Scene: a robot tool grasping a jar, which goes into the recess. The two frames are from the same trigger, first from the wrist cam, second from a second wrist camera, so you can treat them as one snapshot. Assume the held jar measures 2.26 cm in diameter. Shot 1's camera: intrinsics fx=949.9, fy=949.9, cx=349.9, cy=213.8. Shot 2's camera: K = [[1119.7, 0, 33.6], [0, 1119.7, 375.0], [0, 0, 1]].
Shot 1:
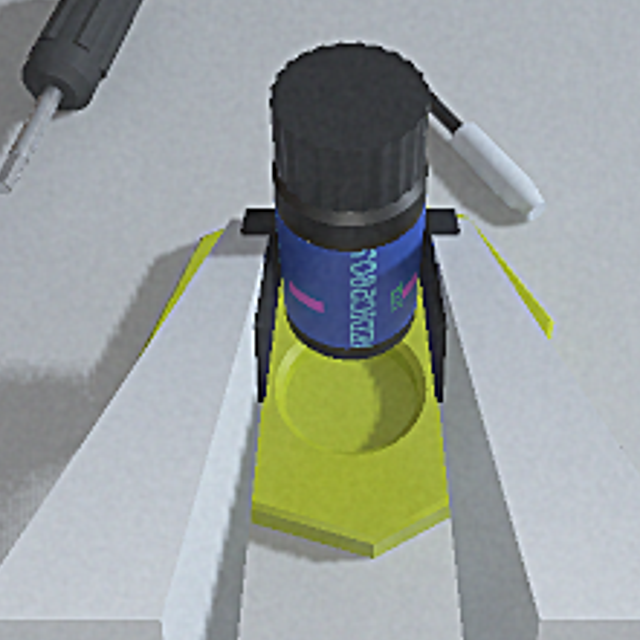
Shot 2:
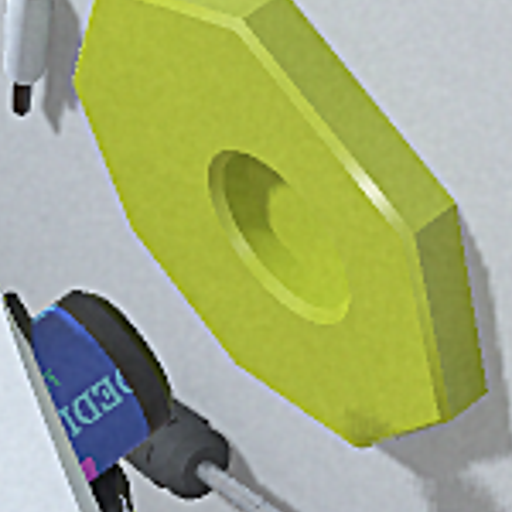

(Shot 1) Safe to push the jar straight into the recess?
Yes. It's lined up and straight, so slide it straight in.
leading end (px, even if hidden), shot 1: (350, 310)
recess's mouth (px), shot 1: (350, 385)
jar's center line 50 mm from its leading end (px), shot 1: (349, 95)
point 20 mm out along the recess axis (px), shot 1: (350, 328)
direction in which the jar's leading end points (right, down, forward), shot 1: [0.00, 0.65, 0.76]
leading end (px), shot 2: (129, 349)
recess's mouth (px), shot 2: (275, 239)
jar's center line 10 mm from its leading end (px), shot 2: (72, 391)
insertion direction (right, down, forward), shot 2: [0.80, -0.58, 0.17]
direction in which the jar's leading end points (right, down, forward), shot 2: [0.80, -0.58, 0.17]
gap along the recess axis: 27.2 mm
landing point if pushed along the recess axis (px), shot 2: (279, 240)
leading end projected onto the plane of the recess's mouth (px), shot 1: (350, 390)

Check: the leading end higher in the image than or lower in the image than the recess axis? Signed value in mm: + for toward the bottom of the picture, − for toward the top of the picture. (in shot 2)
0.5
